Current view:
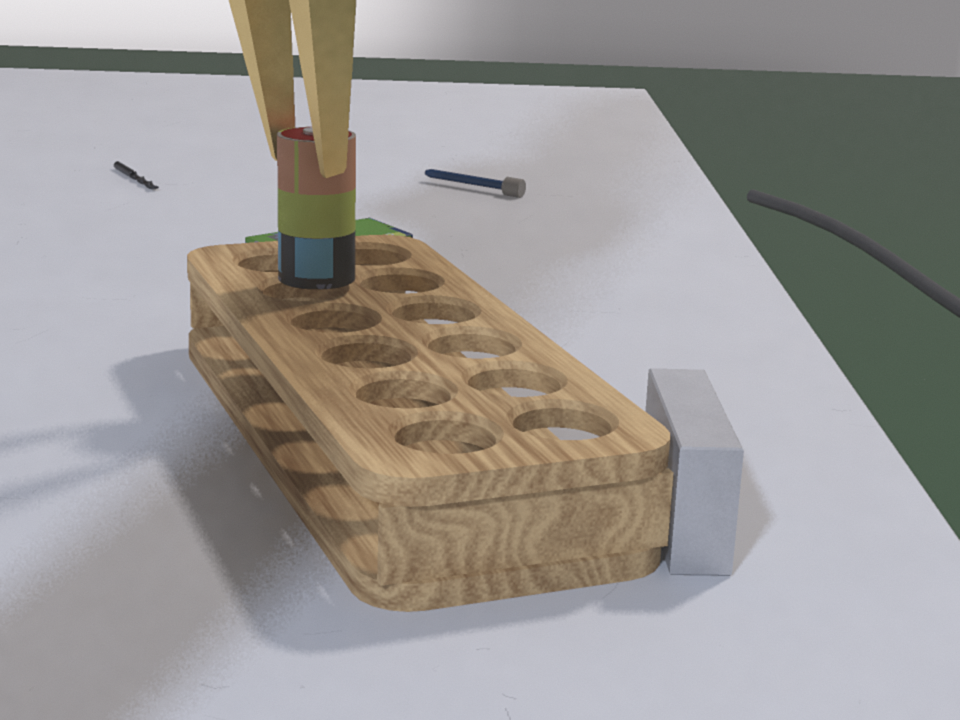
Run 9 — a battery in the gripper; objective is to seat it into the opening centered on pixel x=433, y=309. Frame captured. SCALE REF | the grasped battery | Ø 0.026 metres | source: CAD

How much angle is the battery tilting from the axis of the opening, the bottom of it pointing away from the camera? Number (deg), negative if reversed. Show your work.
Bottom at (316, 279)
30 mm back along its center line: (316, 192)
If it were straight, that would be at (317, 193)
The difference has a component of 0.3 px away from the camera
At about 0.73 px/mm, that's 0.3 / 0.73 = 0.4 mm
Its tail end leans asin(0.4 / 30) = 1° that way, so its bottom points towards the camera
Final answer: -1

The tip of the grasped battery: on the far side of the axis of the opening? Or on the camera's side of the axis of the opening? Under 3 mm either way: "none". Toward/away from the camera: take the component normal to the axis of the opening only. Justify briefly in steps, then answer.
Bottom at (316, 279), opening at (433, 309)
Gap along the axis ≈ 3.5 mm
Pushed straight in, it lands at (316, 289)
Its miss has a component of 17.2 px away from the camera
Scale that way ≈ 0.89 px/mm
Offset = 17.2 / 0.89 = 19.3 mm
Final answer: far side
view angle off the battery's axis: 74°
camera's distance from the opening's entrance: 57.1 cm
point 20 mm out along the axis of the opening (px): (435, 250)
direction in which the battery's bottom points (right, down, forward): [-0.03, 0.95, 0.32]
